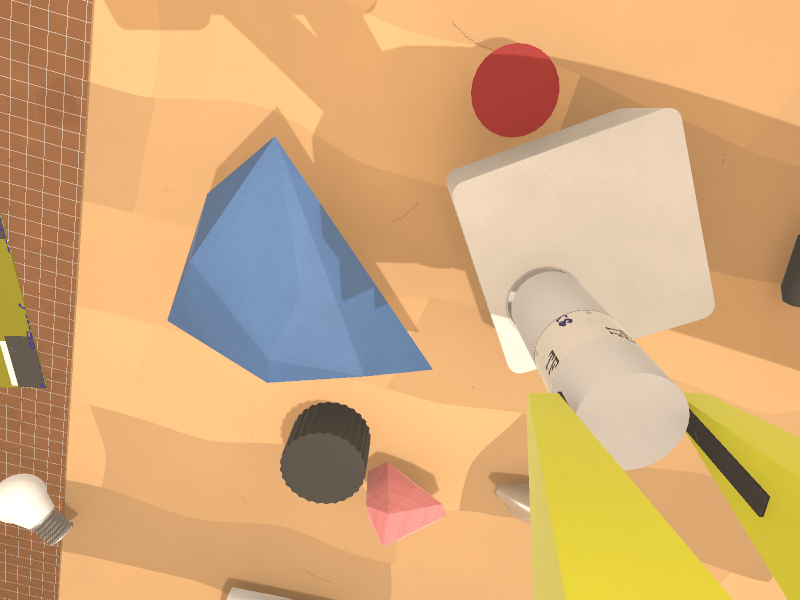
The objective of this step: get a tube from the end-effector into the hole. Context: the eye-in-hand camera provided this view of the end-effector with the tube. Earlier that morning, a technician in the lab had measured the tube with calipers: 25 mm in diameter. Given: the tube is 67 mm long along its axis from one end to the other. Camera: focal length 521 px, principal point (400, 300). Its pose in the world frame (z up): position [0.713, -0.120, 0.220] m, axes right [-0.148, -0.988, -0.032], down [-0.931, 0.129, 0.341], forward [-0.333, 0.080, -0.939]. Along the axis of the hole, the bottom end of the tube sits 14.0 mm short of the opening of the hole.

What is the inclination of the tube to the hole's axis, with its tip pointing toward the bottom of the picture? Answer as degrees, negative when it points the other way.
-1.6
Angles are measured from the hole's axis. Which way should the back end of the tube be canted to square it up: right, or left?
It should be canted left.
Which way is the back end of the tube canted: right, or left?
It's canted right.
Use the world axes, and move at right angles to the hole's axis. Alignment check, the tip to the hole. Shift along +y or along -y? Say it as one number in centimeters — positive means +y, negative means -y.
-0.19
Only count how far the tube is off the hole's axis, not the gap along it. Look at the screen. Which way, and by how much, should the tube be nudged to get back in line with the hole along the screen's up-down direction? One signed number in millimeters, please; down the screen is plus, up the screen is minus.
+4.6 mm
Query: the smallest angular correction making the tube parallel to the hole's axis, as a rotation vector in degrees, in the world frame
[-2, 2, 0]
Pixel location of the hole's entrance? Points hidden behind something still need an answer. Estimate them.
(544, 303)
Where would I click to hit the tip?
(547, 305)
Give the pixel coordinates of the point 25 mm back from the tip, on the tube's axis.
(570, 338)
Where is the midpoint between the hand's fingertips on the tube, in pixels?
(614, 399)
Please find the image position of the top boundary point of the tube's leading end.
(551, 274)
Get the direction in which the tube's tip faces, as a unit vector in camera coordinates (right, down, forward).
[0.00, -0.37, 0.93]
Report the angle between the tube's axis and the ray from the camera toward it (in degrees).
27.1
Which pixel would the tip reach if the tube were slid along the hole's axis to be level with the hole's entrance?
(538, 292)
